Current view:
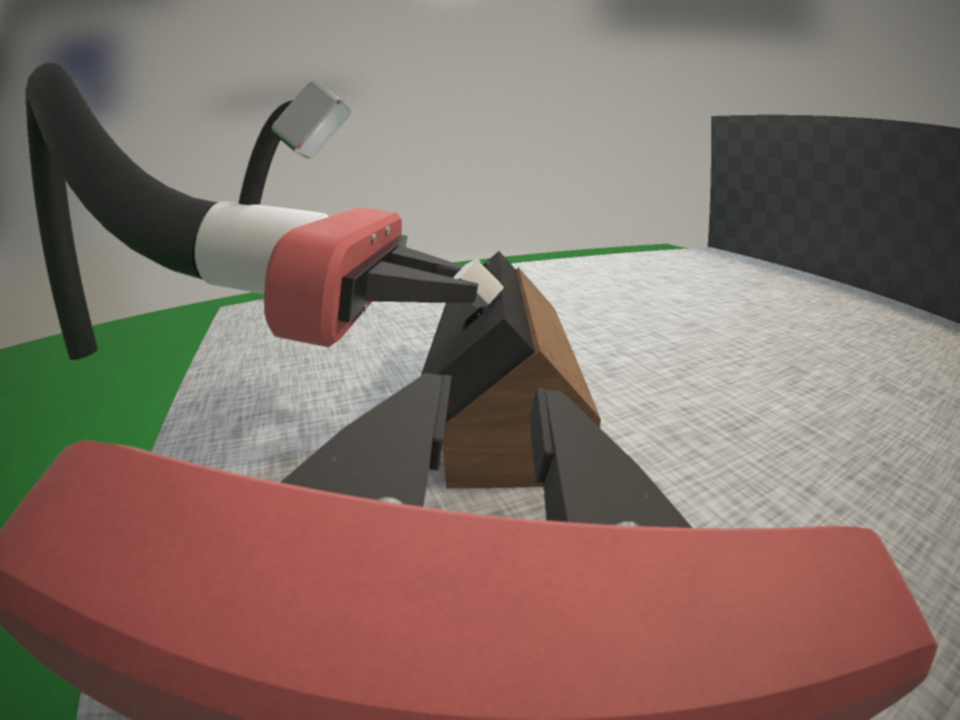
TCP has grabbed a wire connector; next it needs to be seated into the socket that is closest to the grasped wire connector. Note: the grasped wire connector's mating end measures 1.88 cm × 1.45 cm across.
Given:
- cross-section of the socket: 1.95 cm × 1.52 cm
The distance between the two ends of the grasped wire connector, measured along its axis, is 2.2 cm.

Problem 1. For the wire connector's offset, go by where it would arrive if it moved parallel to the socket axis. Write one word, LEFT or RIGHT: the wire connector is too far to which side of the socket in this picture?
RIGHT
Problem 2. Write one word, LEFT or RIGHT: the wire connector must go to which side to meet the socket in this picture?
LEFT
